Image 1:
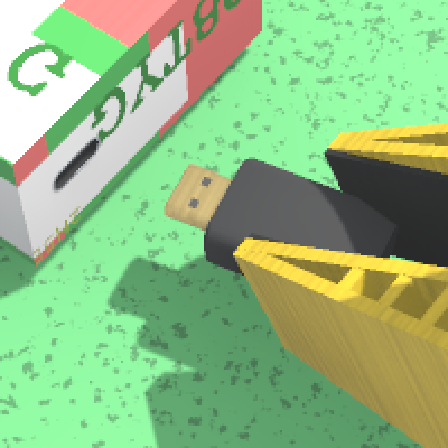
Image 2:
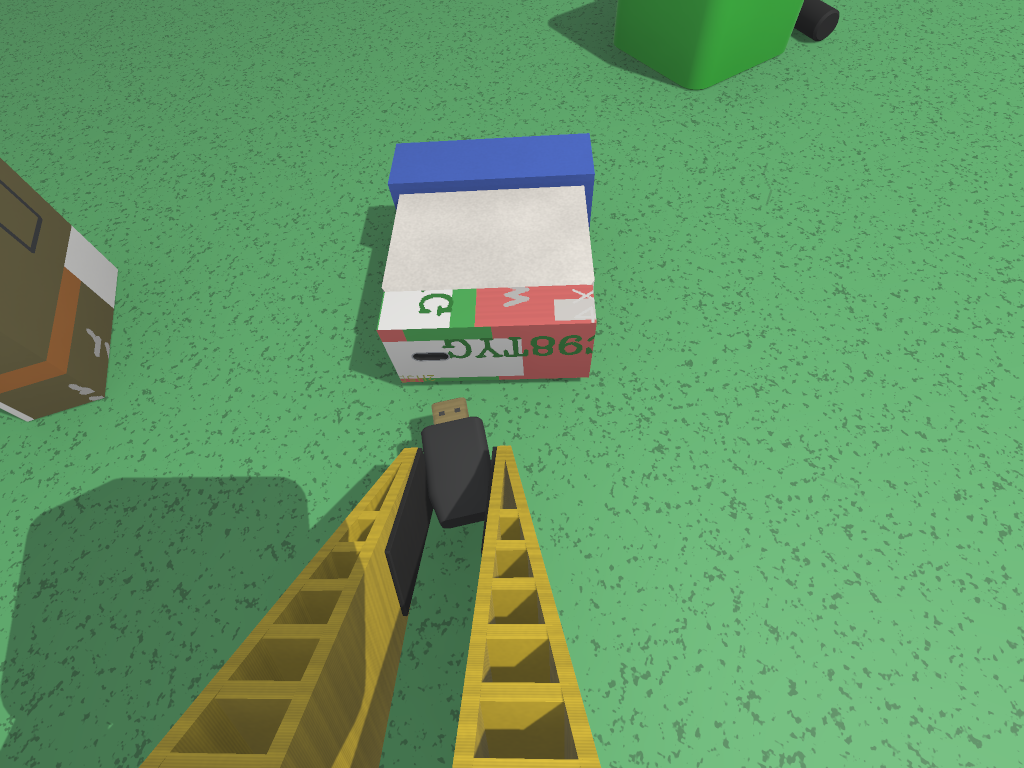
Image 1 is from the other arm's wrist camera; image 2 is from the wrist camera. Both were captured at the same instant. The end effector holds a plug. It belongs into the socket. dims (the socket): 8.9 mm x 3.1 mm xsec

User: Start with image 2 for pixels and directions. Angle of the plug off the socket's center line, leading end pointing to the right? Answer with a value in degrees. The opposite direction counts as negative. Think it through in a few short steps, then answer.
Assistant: Leading end at (448, 402)
20 mm back along its center line: (461, 481)
If it were straight, that would be at (441, 483)
The difference has a component of 19.4 px to the right
At about 4.66 px/mm, that's 19.4 / 4.66 = 4.2 mm
Its tail end leans asin(4.2 / 20) = 12° that way, so its leading end points to the left
Final answer: -12
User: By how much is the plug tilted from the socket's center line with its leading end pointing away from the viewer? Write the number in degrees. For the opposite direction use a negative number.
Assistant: 2
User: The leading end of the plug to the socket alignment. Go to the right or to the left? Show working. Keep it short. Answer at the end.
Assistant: Leading end at (448, 402), socket at (430, 356)
Gap along the axis ≈ 12.6 mm
Pushed straight in, it lands at (452, 358)
Its miss has a component of 21.6 px to the right
Scale that way ≈ 4.05 px/mm
Offset = 21.6 / 4.05 = 5.3 mm
Final answer: left
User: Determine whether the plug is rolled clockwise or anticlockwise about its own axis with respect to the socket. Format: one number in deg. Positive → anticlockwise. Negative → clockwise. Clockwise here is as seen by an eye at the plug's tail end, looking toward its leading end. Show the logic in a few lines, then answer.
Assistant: Across its leading end, its midline runs from (431, 405) to (465, 398)
Matched to the socket, that would run from (431, 405) to (465, 398)
So it's rolled about 0°
Final answer: 0
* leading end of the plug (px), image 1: (177, 189)
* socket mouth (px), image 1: (76, 164)
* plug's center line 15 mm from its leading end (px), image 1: (282, 229)
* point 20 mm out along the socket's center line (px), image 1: (197, 241)
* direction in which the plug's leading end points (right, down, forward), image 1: [-0.91, -0.37, 0.20]
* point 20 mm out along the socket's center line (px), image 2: (422, 429)
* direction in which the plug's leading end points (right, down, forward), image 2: [-0.21, -0.84, 0.51]
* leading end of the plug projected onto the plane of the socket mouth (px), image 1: (102, 142)
